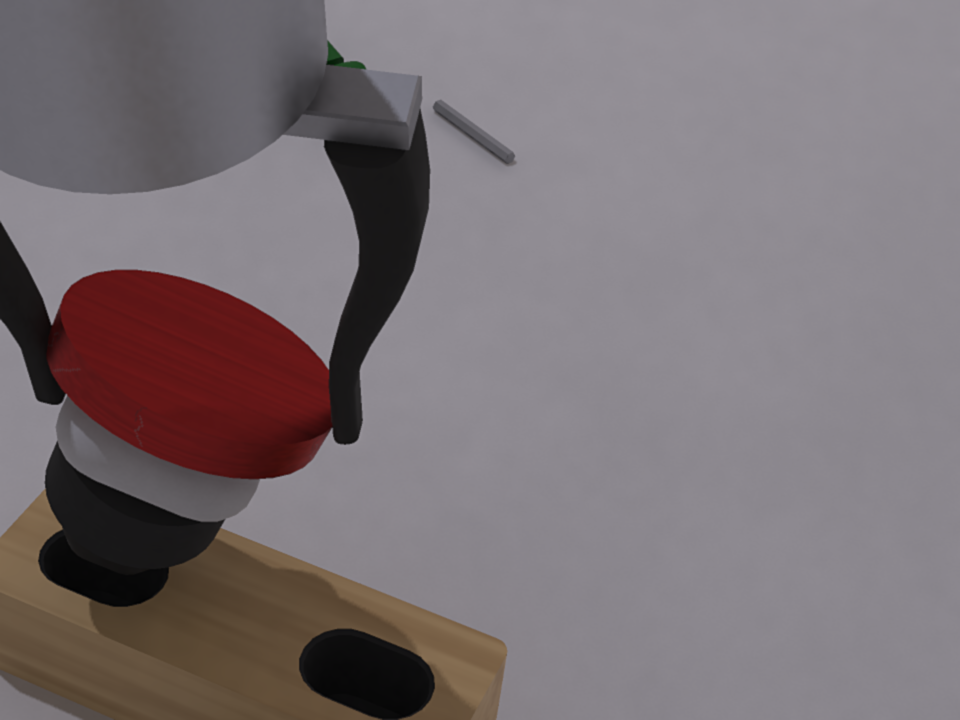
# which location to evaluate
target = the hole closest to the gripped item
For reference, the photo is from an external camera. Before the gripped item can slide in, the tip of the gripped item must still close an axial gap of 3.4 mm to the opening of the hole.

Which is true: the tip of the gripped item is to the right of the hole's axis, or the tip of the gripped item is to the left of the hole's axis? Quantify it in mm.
1.4 mm right
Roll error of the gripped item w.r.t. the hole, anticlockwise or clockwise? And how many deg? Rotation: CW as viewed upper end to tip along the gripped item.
15° anticlockwise
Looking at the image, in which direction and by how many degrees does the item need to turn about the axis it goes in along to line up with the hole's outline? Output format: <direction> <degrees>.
clockwise 15
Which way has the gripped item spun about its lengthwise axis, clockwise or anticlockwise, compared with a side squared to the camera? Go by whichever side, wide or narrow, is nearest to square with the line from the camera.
Anticlockwise
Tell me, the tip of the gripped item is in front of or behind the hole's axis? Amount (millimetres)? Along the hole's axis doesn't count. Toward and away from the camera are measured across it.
2.1 mm behind
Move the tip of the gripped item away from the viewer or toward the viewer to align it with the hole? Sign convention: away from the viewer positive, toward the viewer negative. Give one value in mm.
-2.1
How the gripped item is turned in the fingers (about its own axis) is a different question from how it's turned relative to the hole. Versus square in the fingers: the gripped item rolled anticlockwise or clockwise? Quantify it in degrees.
1° clockwise
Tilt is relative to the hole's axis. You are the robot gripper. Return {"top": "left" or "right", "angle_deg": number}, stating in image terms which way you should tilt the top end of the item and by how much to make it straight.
{"top": "left", "angle_deg": 17}
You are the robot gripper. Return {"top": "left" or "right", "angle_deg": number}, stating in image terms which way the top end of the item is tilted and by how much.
{"top": "right", "angle_deg": 17}
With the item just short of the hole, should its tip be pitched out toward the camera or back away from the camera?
Out toward the camera
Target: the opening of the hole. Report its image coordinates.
(103, 564)
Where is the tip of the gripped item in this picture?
(109, 546)
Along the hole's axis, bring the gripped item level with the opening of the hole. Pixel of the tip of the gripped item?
(109, 557)
